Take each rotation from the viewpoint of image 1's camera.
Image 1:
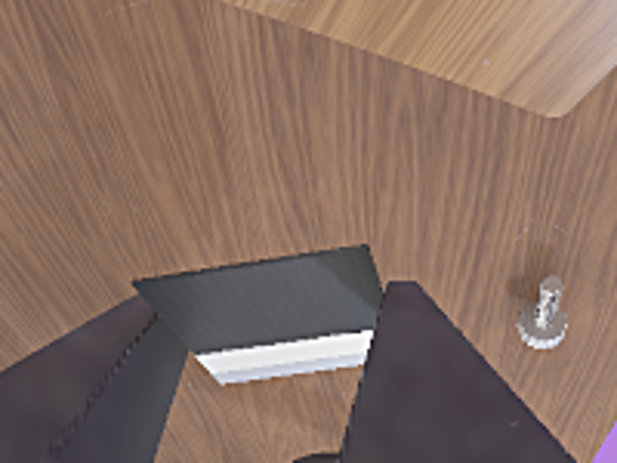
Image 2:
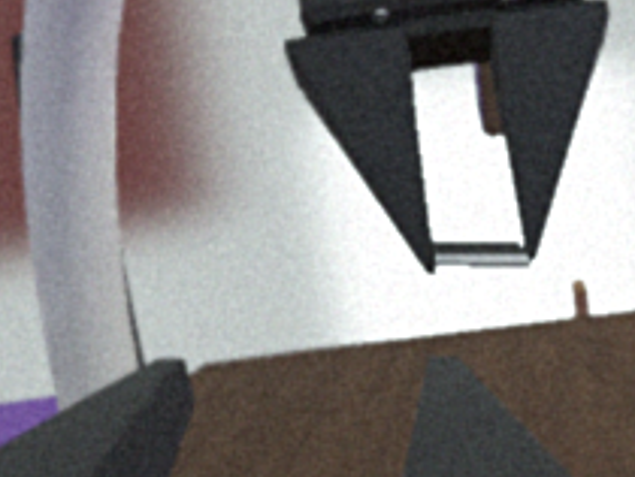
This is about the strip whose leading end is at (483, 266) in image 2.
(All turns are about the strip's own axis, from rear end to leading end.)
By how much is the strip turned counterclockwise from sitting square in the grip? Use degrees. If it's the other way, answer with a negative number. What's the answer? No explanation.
+9

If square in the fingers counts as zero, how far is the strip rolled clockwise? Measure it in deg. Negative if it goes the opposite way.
-9
